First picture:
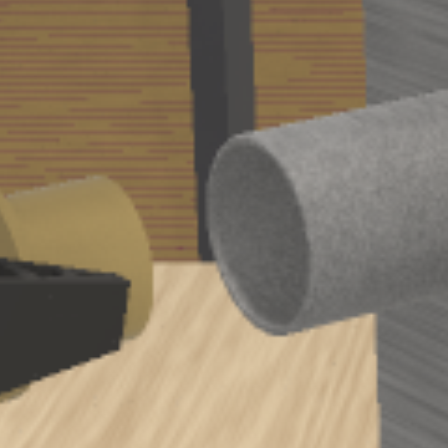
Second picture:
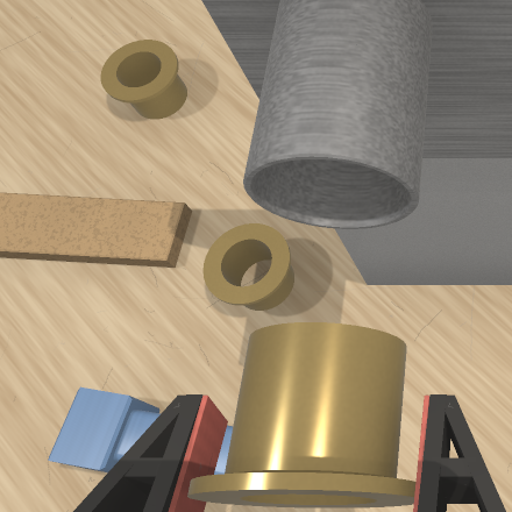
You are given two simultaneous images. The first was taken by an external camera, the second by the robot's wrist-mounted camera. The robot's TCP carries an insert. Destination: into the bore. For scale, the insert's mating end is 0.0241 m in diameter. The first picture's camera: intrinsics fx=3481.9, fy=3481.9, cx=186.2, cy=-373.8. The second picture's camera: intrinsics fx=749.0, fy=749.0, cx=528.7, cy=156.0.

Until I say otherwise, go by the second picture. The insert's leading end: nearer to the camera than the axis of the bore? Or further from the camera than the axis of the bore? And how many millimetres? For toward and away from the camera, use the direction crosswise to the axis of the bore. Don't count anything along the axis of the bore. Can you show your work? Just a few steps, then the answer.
The second picture: leading end at [329, 344], bore at [332, 196]
The first picture: leading end at [111, 258], bore at [257, 235]
Let g be the gap along the axis, d the offset away from the second picture's camera, and s the offset to the right in the second picture
s ≈ 2.7 mm
In the second picture it looks 23.1 mm out along the axis: 0.91 g + 0.42 d = 23.1
In the first picture it looks -1.7 mm across the axis (down is positive): 0.8 d + 0.6 s = -1.7
Solving: g = 27.3 mm, d = -4.2 mm
Answer: nearer, 4.2 mm
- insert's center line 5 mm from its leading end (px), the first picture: [82, 264]
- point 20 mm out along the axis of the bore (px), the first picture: [143, 262]
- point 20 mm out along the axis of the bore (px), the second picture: [317, 305]
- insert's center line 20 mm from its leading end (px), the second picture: [312, 481]
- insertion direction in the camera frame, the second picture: [0.00, -0.88, 0.48]
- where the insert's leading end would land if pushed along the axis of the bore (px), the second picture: [349, 188]
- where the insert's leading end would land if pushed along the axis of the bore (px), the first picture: [269, 221]
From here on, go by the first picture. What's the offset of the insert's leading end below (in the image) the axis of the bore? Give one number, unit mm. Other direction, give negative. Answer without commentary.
-1.7
